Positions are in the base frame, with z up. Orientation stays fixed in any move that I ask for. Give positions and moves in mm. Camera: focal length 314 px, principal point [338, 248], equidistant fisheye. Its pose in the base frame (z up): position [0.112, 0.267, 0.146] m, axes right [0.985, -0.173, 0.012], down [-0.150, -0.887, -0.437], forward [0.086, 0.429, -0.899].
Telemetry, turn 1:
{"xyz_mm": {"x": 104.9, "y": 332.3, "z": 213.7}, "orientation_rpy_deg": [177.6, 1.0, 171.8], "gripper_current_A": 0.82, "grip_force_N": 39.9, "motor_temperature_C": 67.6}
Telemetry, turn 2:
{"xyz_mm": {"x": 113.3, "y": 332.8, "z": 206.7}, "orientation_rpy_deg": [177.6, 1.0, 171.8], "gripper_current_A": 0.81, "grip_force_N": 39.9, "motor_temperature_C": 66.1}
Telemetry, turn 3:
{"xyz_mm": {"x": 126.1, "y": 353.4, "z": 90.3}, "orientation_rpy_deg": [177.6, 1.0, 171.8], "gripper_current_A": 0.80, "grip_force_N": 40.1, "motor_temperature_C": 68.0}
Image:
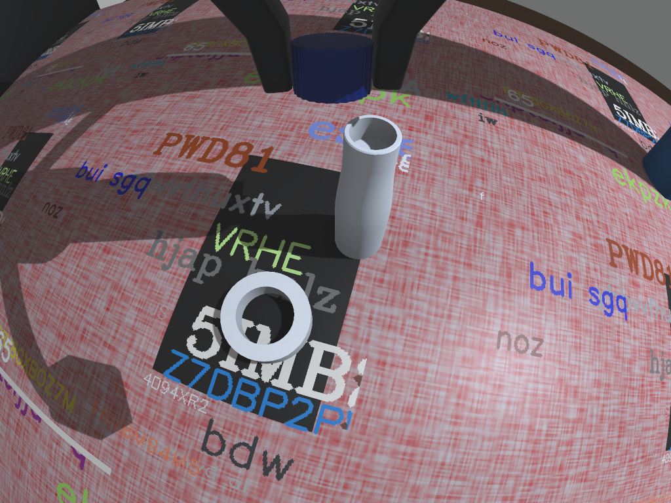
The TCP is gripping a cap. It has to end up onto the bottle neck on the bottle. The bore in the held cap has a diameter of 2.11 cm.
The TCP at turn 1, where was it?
{"x": 104.9, "y": 332.3, "z": 213.7}
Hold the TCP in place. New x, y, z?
{"x": 126.1, "y": 353.4, "z": 90.3}
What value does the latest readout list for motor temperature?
68.0 C
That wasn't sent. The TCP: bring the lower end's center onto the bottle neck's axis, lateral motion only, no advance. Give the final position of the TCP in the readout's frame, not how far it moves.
{"x": 138.0, "y": 343.0, "z": 90.3}
